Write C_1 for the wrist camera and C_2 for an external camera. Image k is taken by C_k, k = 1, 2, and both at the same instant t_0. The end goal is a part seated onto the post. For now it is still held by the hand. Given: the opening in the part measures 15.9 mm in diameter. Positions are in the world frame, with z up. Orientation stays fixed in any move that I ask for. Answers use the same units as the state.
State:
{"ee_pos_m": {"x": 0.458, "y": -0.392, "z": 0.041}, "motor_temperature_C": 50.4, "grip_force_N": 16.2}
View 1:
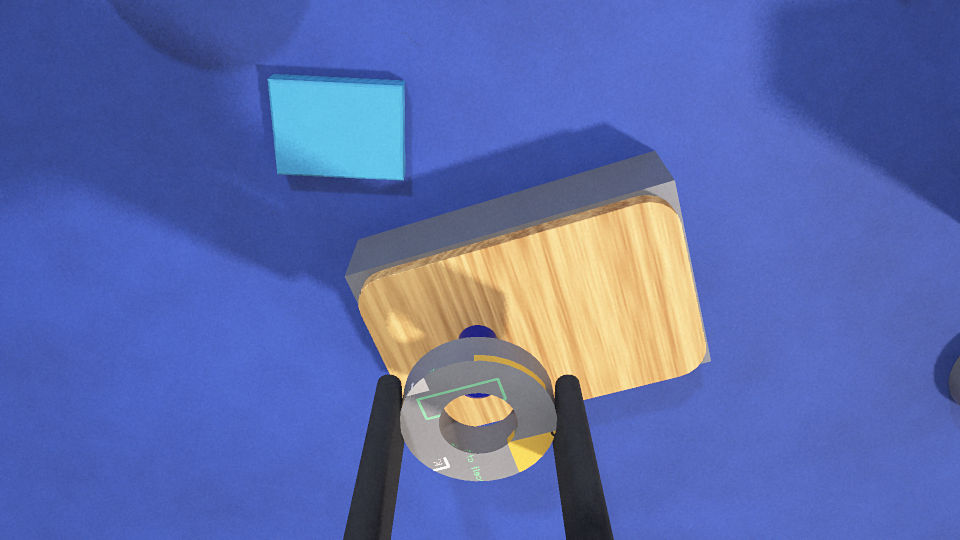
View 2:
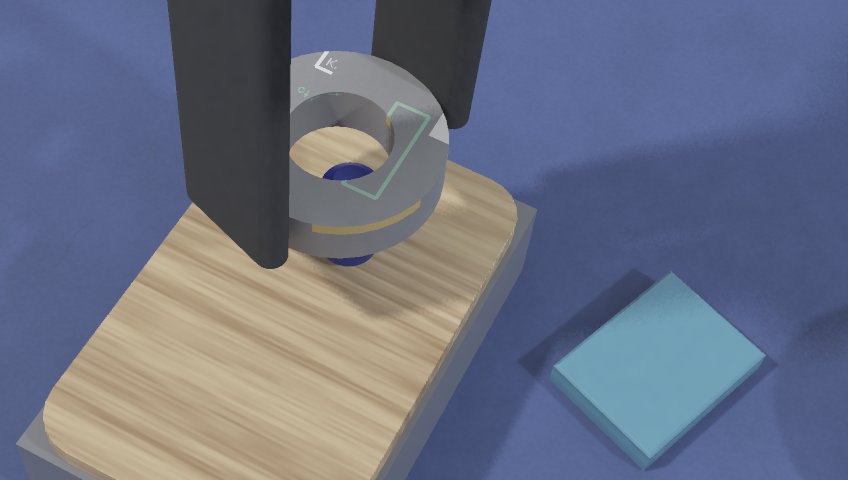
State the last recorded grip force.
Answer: 16.2 N
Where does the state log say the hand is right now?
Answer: {"x": 0.458, "y": -0.392, "z": 0.041}
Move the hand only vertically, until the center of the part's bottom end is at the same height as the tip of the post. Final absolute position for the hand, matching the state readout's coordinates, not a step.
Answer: {"x": 0.458, "y": -0.392, "z": 0.041}
